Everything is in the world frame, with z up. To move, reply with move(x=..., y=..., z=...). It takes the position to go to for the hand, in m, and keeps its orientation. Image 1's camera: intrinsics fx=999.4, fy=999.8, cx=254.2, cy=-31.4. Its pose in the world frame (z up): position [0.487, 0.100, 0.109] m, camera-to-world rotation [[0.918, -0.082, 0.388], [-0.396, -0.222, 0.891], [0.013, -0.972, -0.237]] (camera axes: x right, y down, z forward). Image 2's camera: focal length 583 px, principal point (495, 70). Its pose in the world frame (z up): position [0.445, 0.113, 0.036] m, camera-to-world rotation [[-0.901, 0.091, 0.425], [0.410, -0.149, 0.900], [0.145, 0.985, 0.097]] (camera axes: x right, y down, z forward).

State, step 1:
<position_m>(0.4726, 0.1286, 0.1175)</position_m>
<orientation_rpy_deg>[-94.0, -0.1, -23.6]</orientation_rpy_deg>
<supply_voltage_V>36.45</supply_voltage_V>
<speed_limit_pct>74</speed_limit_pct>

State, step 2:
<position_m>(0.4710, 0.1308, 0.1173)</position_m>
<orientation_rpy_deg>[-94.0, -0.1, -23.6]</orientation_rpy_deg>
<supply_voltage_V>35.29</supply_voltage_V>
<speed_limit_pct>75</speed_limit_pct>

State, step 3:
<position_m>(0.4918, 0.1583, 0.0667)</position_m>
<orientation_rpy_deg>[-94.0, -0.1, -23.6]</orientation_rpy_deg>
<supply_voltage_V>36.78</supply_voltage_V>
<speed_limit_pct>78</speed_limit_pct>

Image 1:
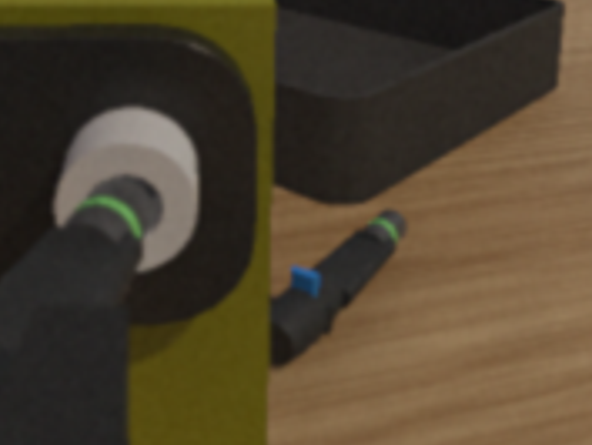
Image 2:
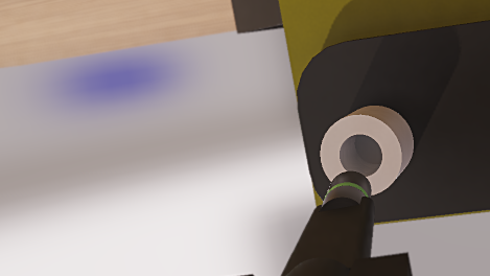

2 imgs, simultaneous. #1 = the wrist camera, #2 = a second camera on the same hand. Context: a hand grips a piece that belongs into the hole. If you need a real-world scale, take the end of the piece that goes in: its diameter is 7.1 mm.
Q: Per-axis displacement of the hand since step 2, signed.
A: (0.0208, 0.0275, -0.0506)

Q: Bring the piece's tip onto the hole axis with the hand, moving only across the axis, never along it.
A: move(x=0.4919, y=0.1583, z=0.0628)

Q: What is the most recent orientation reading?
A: [-94.0, -0.1, -23.6]
